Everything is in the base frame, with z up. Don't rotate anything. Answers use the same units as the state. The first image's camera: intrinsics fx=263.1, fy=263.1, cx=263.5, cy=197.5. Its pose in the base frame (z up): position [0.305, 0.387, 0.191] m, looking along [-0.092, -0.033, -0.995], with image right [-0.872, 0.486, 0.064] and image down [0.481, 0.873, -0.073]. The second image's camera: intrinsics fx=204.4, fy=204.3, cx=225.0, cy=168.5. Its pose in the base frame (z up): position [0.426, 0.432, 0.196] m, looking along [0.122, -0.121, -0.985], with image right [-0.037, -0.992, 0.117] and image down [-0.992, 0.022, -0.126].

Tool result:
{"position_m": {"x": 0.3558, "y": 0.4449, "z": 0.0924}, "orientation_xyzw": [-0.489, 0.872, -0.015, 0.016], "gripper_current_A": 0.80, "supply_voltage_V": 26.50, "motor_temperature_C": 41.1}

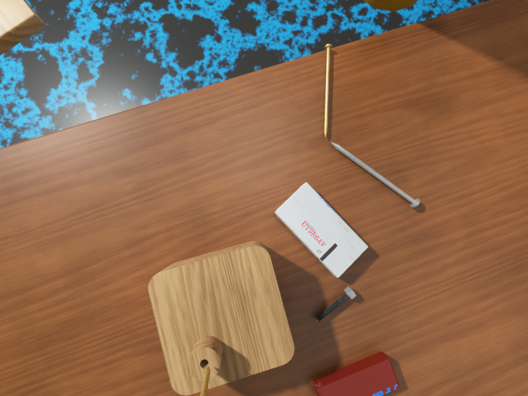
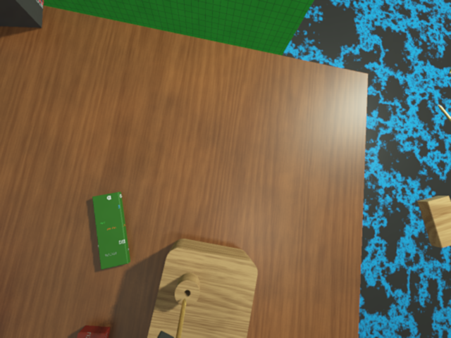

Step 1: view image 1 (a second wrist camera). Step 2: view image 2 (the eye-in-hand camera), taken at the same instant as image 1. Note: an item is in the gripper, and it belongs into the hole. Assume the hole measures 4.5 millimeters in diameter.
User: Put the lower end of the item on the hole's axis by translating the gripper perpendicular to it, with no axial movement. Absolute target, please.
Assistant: {"x": 0.3579, "y": 0.4434, "z": 0.0924}
